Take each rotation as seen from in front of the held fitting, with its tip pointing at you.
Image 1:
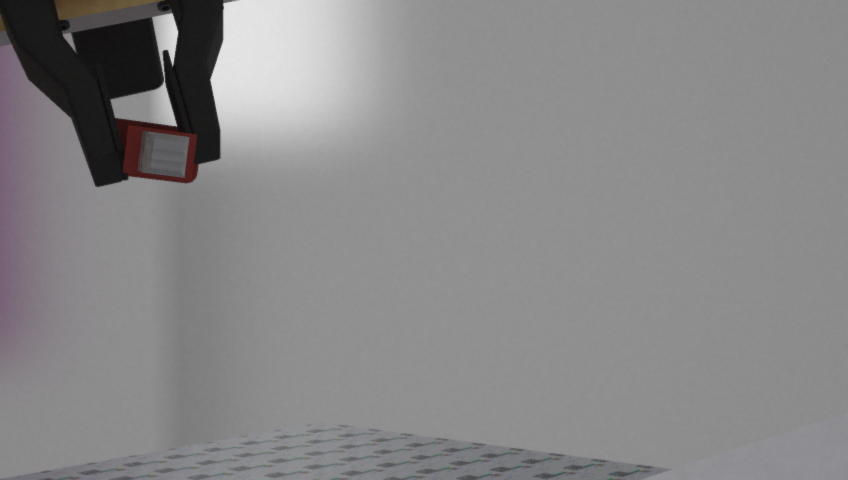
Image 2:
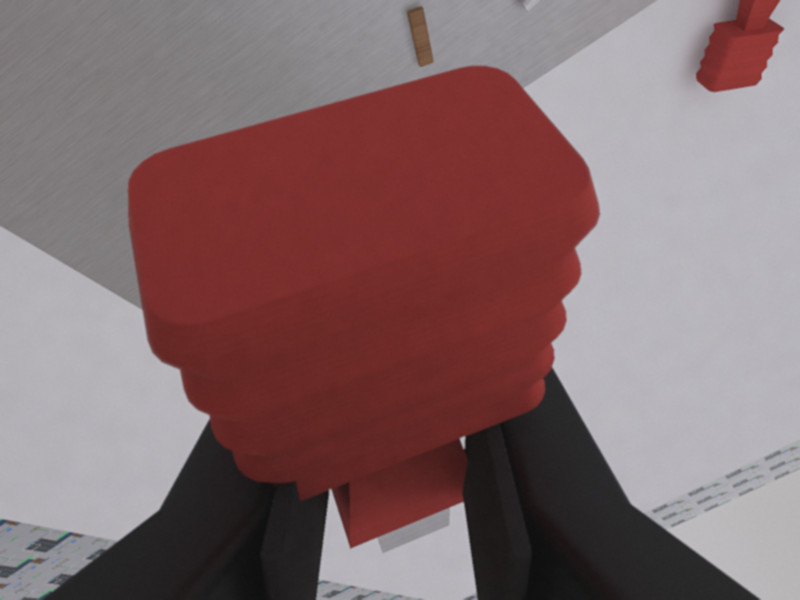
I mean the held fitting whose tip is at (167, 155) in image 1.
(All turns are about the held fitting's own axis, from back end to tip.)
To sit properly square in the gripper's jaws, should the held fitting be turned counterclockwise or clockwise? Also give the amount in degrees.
counterclockwise, 20°
